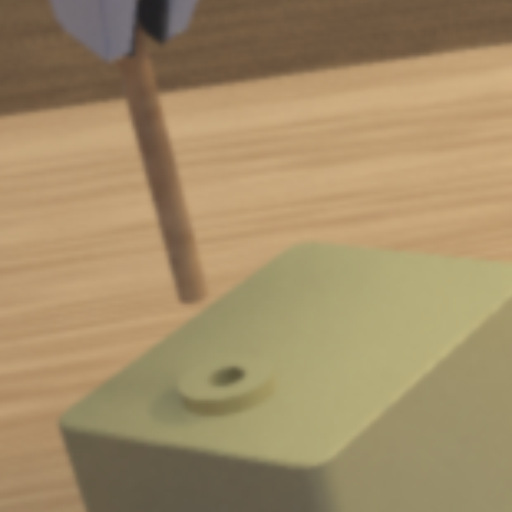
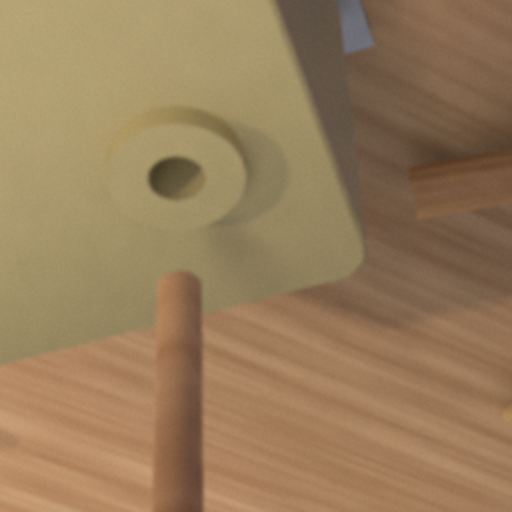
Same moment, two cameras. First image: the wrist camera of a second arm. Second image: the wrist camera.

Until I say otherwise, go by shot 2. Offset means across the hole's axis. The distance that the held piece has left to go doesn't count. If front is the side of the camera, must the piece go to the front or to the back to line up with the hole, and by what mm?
To the front, 2.5 mm.
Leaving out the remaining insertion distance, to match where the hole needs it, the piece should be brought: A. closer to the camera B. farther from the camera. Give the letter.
A
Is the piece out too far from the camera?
Yes
